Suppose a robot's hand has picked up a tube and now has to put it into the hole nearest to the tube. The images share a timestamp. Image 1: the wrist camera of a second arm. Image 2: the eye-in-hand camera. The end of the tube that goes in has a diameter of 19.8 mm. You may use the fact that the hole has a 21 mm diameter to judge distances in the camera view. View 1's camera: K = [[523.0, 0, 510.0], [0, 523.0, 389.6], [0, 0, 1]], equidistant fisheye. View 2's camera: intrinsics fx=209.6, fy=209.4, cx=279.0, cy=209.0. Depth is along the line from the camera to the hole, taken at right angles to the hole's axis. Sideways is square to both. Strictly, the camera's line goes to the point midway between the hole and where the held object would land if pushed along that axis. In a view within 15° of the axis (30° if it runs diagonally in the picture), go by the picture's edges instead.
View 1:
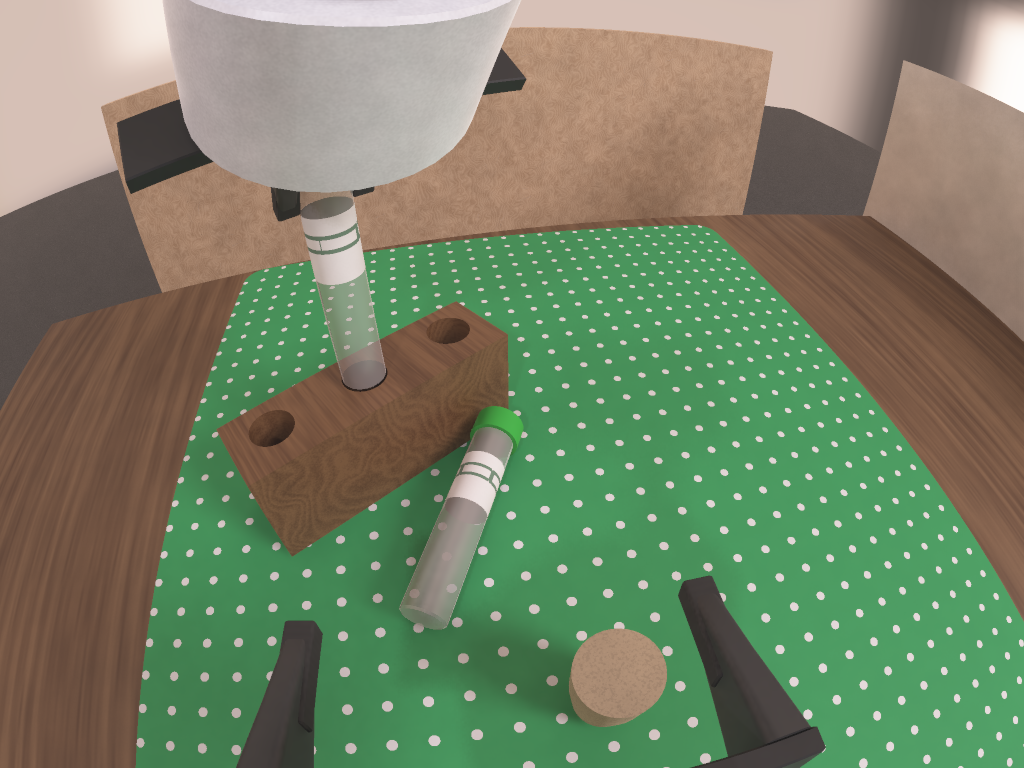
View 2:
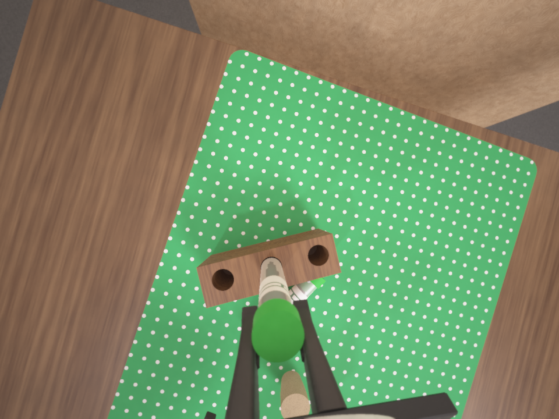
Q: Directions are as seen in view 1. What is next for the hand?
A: It's lined up and straight, so slide it straight in.
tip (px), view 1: (364, 375)
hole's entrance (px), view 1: (364, 375)
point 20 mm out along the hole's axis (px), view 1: (355, 339)
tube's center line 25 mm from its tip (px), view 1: (353, 330)
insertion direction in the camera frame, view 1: [0.00, 0.73, 0.68]
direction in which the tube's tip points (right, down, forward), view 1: [0.01, 0.73, 0.69]
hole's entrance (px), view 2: (271, 267)
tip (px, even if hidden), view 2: (271, 267)
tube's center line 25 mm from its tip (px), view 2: (272, 276)
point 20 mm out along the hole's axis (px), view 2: (272, 273)
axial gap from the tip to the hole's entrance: 0.2 mm
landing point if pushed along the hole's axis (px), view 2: (271, 267)
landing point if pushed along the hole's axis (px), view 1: (364, 375)
